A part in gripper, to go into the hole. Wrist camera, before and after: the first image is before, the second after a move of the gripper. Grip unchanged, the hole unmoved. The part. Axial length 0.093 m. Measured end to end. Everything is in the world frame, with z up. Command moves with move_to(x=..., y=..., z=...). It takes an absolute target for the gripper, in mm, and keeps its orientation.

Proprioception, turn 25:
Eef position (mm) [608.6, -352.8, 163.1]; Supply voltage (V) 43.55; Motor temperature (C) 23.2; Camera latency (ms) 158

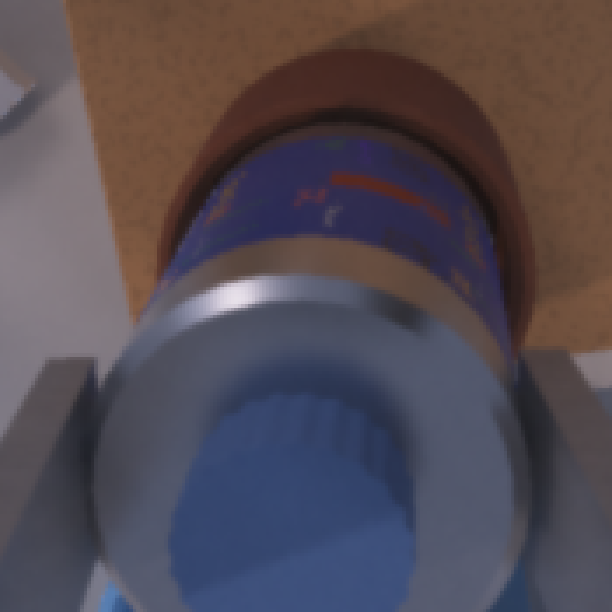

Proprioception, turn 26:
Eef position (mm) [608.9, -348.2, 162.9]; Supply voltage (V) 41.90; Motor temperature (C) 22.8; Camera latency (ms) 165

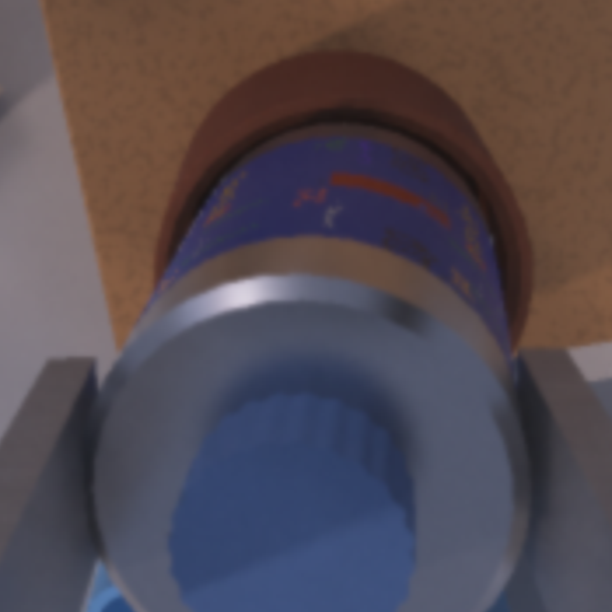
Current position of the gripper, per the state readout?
[608.9, -348.2, 162.9]
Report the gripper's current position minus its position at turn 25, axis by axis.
[0.3, 4.6, -0.2]
